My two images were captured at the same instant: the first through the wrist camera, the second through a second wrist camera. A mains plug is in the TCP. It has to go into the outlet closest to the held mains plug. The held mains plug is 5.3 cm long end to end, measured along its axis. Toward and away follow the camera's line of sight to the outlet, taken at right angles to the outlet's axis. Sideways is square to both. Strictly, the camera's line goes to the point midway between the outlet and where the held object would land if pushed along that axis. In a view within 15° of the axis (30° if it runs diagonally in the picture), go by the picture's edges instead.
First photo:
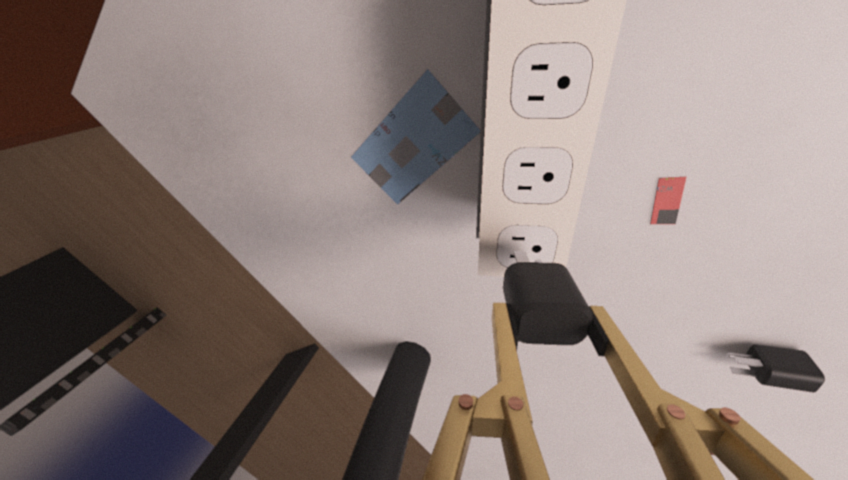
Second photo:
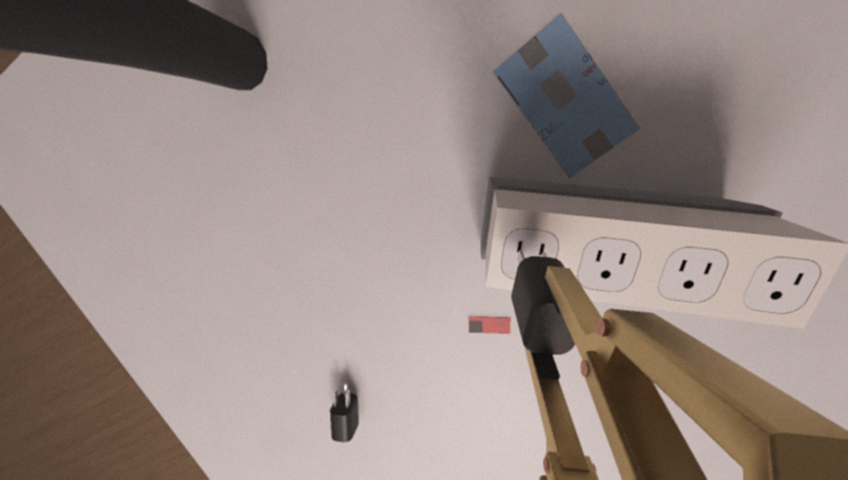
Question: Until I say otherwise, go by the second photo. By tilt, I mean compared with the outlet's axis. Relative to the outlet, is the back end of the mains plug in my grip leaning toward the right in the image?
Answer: Yes
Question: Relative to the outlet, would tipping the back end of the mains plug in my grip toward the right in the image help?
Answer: No
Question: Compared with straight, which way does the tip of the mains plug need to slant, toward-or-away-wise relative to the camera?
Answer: Away from the camera
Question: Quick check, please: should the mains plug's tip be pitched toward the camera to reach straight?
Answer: No
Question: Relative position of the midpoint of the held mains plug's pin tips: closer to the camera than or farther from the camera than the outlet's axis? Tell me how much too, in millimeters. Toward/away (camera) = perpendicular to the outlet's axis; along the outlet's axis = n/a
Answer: 0.7 mm closer
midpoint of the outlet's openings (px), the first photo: [526, 248]
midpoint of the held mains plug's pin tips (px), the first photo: [527, 262]
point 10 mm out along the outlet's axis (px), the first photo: [527, 258]
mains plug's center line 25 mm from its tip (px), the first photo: [537, 288]
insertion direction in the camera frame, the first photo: [0.17, -0.53, 0.83]
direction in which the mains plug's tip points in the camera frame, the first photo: [0.07, -0.45, 0.89]
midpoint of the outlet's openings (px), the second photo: [529, 255]
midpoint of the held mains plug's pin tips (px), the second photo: [529, 263]
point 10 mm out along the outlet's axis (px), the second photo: [531, 263]
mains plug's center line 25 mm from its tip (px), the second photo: [539, 290]
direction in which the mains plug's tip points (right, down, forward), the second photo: [0.07, -0.45, 0.89]
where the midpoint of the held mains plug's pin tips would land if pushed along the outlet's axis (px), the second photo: [526, 255]
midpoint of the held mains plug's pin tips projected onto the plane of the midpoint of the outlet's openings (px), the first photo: [525, 250]
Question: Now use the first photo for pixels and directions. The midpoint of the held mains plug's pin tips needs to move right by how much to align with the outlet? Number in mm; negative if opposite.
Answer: 0.4
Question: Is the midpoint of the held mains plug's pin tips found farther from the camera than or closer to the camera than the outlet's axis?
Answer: farther
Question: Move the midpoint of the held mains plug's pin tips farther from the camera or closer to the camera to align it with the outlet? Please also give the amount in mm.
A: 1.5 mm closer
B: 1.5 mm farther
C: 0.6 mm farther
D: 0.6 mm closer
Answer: A
